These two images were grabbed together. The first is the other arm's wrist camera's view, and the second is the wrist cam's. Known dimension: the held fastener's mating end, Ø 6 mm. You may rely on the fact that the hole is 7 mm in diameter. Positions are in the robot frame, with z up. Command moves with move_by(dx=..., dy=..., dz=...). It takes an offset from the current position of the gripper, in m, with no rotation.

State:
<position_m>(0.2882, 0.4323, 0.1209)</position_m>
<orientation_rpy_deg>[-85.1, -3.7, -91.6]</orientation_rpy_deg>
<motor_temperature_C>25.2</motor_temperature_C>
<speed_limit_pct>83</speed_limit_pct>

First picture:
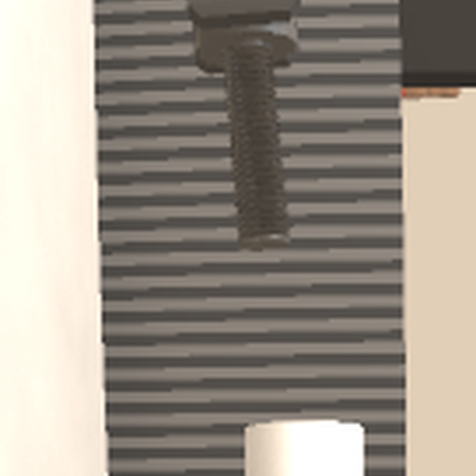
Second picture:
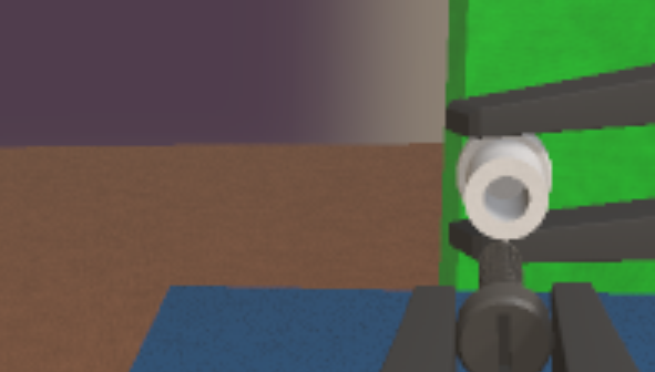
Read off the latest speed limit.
83%
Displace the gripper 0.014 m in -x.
move_by(dx=-0.0140, dy=0.0000, dz=0.0000)
